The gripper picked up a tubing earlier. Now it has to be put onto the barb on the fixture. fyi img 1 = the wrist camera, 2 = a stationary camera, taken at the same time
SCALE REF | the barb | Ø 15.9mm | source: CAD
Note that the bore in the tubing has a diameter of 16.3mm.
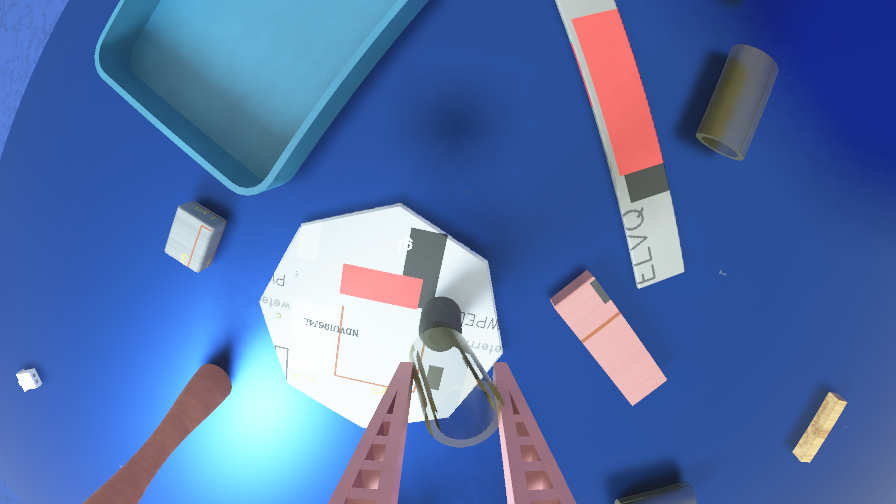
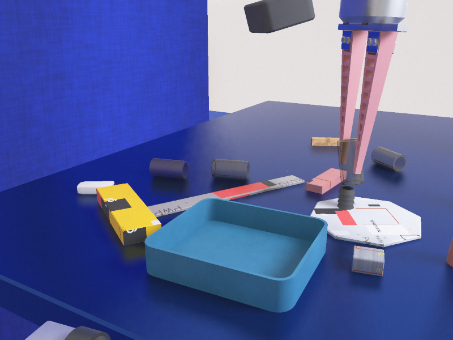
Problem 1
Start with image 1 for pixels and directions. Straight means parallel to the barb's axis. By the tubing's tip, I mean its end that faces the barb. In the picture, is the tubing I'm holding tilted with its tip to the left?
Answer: Yes
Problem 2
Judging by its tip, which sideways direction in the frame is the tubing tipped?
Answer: Left
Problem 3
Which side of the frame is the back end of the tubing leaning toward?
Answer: Right
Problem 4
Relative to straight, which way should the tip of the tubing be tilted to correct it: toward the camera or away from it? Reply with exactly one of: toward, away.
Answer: toward
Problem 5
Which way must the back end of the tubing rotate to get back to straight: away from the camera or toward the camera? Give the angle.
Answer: Away from the camera, 7°
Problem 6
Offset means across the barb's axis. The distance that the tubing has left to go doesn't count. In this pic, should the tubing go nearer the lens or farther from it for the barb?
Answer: Nearer
